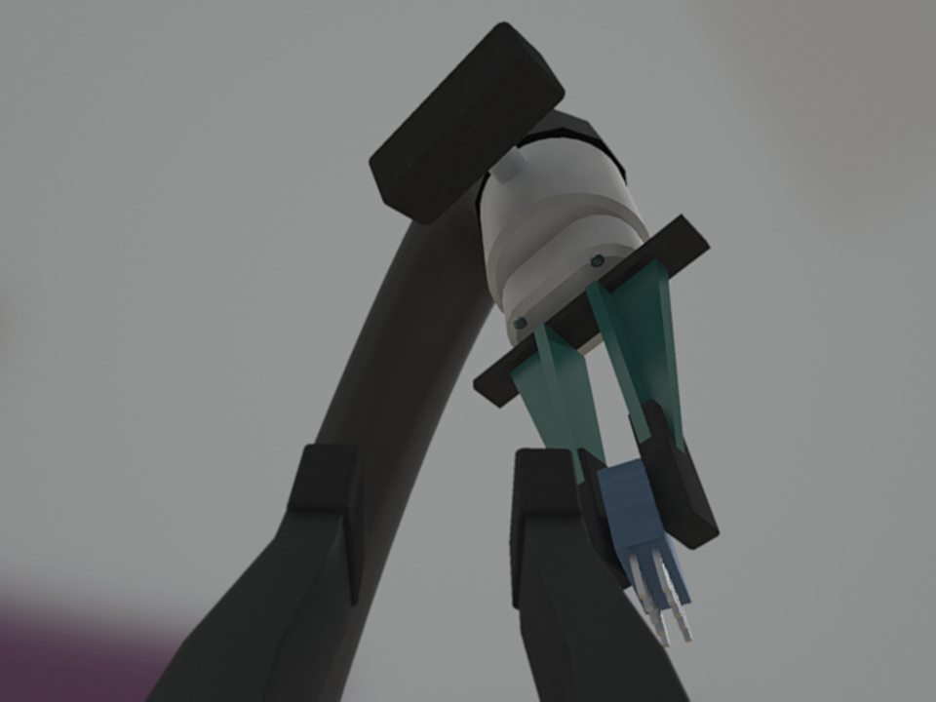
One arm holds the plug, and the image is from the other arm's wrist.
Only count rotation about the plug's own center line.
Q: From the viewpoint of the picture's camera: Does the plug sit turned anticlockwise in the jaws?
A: no

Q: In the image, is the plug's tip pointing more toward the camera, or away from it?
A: toward

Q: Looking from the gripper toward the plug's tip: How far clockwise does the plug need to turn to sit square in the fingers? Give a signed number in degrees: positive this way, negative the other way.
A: 22

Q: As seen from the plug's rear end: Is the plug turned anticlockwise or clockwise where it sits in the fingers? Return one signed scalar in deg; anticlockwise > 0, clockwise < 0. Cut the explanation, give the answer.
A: 22

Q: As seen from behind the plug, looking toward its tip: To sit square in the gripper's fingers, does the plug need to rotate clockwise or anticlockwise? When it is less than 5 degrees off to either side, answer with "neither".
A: clockwise
